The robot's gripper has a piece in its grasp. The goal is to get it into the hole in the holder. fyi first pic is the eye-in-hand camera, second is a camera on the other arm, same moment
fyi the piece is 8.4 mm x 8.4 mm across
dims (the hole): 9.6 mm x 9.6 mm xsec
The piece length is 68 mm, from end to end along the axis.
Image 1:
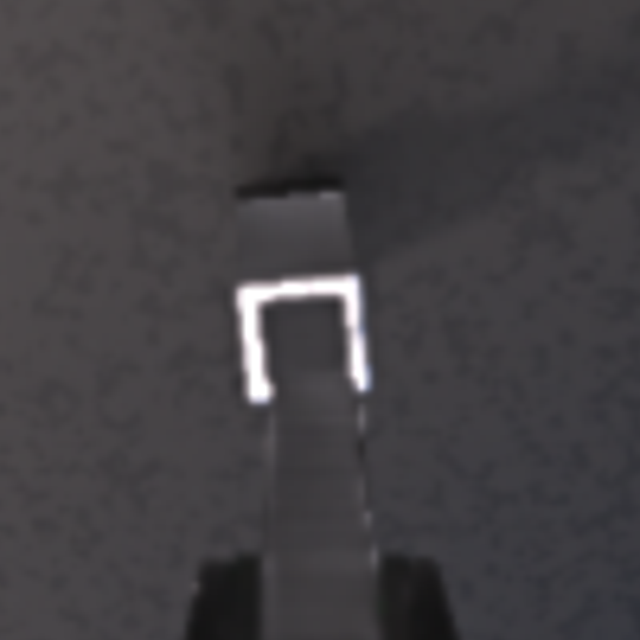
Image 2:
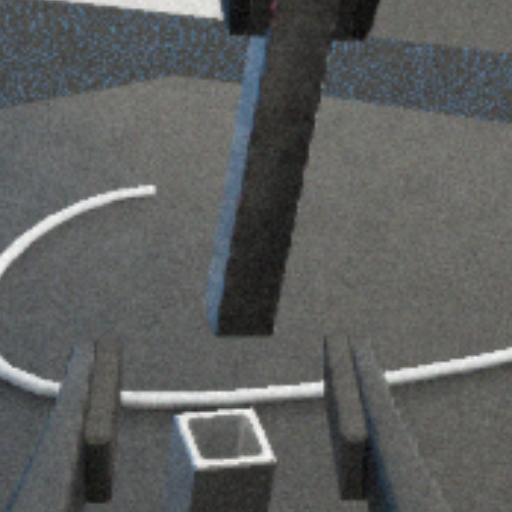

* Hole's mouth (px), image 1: (304, 338)
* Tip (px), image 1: (313, 415)
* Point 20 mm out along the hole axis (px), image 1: (310, 396)
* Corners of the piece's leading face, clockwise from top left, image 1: (268, 373), (357, 372), (357, 457), (269, 457)
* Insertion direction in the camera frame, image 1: [-0.04, -0.36, 0.93]
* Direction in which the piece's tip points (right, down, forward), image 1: [-0.01, -0.36, 0.93]
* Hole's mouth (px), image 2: (225, 436)
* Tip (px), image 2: (238, 318)
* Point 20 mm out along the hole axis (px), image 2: (242, 327)
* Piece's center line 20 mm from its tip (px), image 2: (261, 197)
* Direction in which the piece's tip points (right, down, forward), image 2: [-0.14, 0.78, 0.61]
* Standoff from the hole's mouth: 20.1 mm
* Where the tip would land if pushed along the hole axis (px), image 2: (221, 428)
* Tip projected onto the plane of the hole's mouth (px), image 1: (306, 356)
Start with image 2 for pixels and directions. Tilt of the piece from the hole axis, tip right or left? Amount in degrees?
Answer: 1.3° left
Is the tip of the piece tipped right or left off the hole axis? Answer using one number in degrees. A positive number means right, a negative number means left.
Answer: -1.3
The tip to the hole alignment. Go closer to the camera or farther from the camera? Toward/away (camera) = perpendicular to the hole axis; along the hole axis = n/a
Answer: Closer
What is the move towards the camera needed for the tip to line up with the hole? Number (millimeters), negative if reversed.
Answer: +1.8
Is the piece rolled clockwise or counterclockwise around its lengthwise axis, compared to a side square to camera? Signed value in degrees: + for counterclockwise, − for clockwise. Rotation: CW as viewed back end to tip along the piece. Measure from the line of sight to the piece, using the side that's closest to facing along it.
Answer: +17.2
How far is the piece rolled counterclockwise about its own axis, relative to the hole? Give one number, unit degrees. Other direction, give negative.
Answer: -5.1
